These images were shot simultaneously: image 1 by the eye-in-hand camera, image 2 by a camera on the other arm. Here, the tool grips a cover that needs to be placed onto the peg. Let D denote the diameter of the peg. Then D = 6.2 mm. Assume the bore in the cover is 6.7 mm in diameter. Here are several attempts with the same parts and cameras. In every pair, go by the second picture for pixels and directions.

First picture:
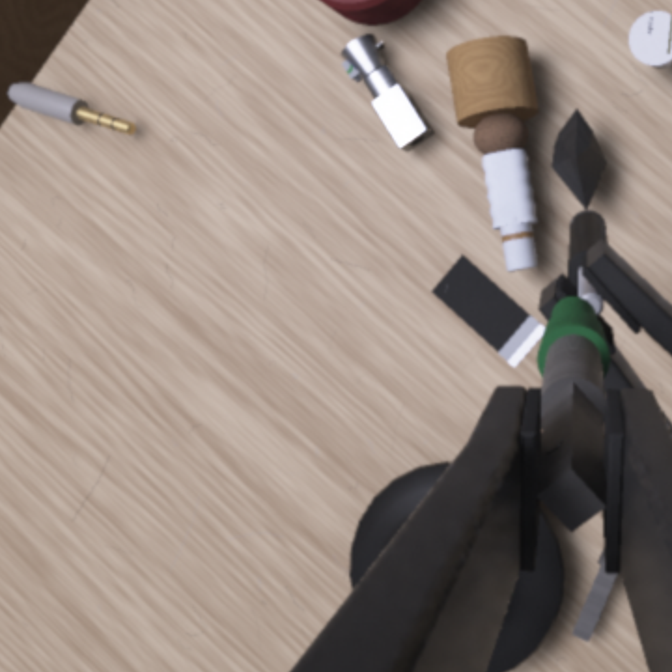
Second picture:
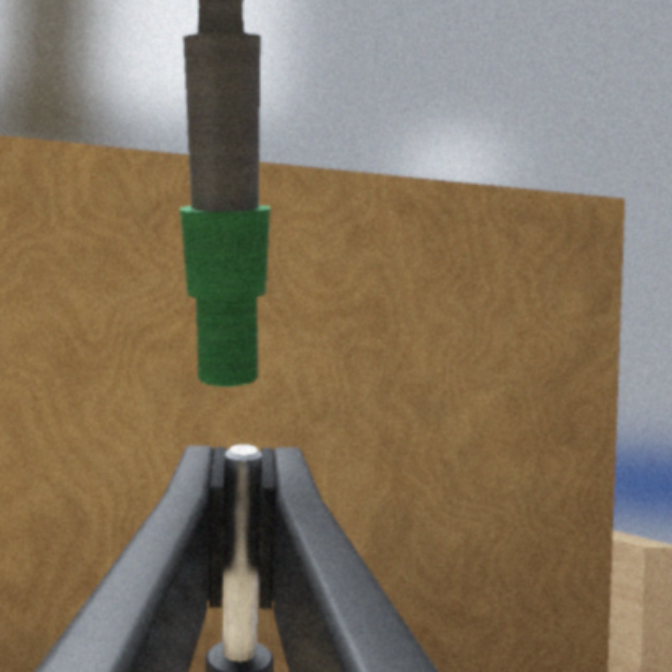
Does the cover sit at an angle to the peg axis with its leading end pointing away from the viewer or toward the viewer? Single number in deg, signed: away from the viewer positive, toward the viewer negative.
+2

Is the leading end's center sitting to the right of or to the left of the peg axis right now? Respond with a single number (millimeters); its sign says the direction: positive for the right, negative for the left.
-3

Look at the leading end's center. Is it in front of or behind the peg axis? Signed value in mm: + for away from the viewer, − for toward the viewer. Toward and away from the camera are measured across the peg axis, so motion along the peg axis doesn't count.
+3
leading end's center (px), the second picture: (228, 378)
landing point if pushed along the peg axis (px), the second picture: (227, 444)
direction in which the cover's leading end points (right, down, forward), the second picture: [0.01, 0.96, 0.28]

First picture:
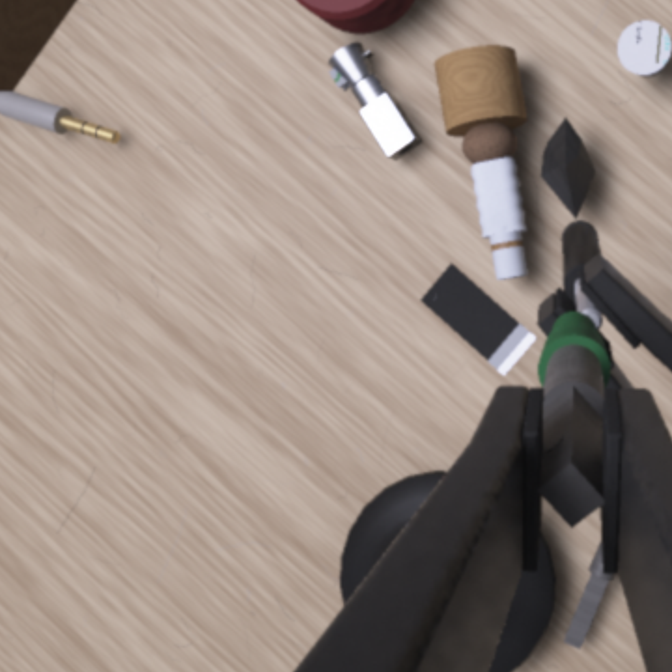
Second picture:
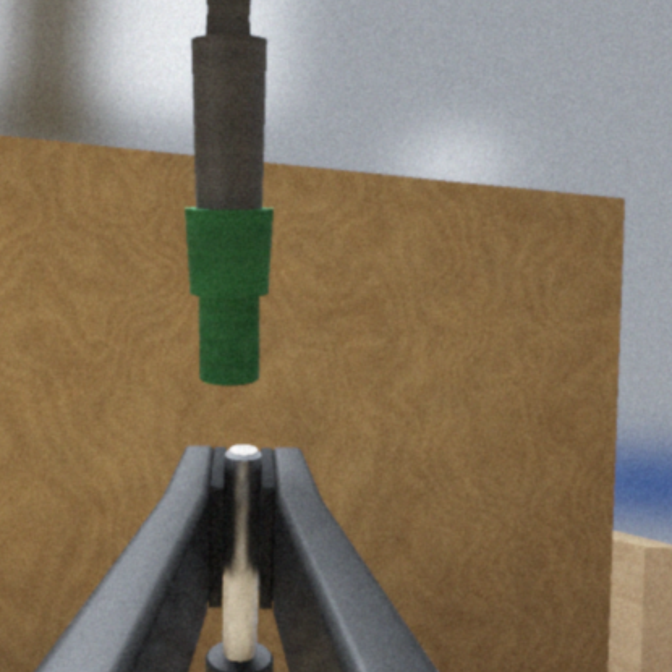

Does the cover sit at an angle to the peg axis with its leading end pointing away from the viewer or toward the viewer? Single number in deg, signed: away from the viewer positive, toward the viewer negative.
-1

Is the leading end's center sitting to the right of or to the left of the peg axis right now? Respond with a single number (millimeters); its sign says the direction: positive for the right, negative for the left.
-3

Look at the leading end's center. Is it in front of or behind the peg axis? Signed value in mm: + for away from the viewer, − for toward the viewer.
+3
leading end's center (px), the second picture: (229, 379)
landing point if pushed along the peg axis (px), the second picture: (228, 444)
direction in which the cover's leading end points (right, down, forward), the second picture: [0.00, 0.97, 0.23]

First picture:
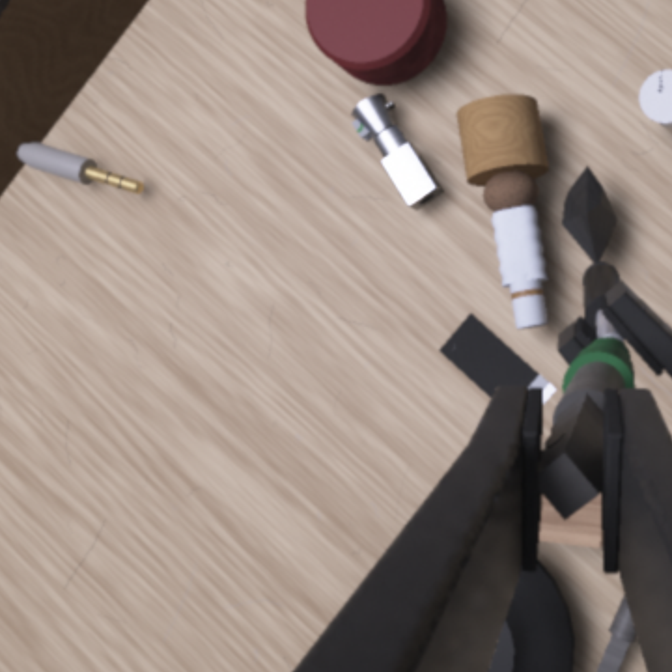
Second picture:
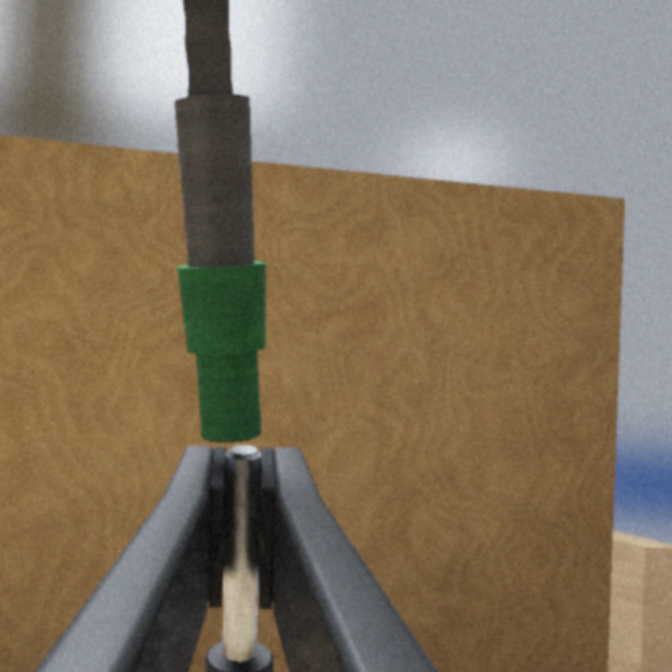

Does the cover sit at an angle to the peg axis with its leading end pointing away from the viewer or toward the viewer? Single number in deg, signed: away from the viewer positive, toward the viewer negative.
-4

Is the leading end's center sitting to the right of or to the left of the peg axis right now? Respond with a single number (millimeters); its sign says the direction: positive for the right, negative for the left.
-2

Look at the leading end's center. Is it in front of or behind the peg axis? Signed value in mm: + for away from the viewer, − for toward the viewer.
-1
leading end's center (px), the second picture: (231, 435)
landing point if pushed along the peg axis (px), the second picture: (231, 451)
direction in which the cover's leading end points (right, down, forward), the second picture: [0.05, 0.98, 0.18]

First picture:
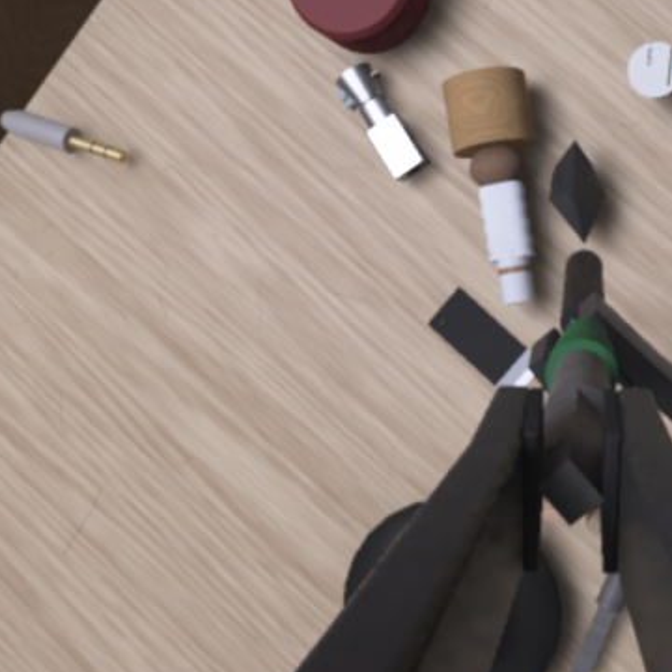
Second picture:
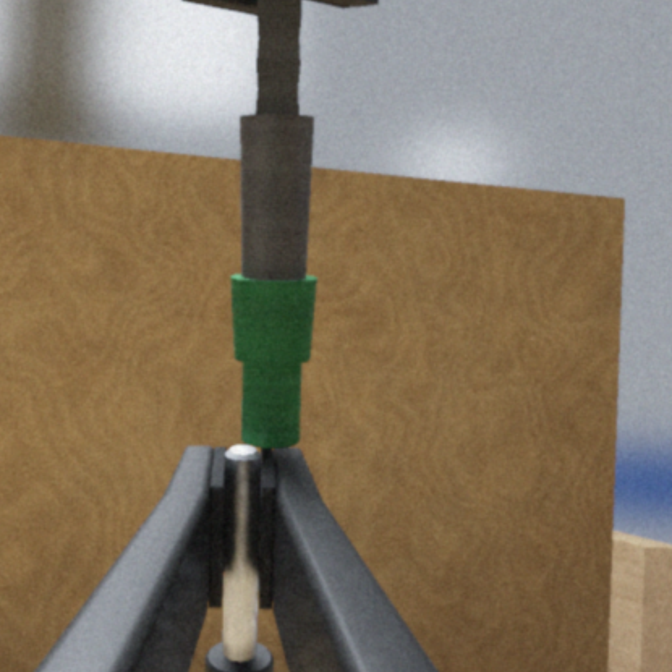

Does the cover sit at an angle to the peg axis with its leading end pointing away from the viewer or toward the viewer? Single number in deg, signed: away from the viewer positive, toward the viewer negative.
-2

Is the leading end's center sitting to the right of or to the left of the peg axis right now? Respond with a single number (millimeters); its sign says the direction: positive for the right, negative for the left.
+5

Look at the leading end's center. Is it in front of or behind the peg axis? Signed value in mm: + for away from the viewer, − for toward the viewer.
+5
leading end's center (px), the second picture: (270, 440)
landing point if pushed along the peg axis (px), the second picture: (270, 442)
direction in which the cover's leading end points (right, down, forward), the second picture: [-0.01, 0.98, 0.22]
